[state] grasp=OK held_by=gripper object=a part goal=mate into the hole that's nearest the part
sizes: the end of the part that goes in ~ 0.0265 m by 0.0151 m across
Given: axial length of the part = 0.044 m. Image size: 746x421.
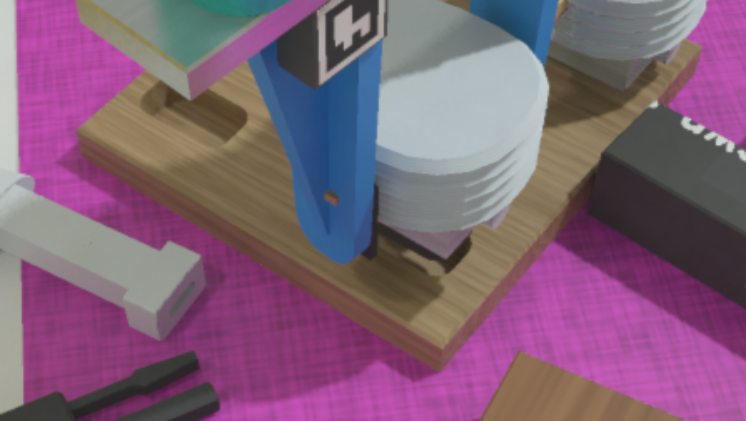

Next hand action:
It's lined up and straight, so push it straight in.
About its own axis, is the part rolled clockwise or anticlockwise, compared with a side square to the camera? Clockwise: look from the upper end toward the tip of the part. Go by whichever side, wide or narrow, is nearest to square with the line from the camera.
Clockwise
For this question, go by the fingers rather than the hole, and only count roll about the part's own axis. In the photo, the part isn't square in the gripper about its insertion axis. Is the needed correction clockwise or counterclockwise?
Clockwise
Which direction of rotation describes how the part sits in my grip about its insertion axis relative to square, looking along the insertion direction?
Counterclockwise
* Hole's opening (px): (411,233)
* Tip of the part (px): (412,220)
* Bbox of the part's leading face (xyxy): [348, 176, 477, 267]
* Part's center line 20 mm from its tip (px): (416,158)
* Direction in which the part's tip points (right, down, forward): [0.03, 0.54, 0.84]
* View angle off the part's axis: 40°
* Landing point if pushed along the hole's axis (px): (411,233)
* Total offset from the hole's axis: 0.1 mm
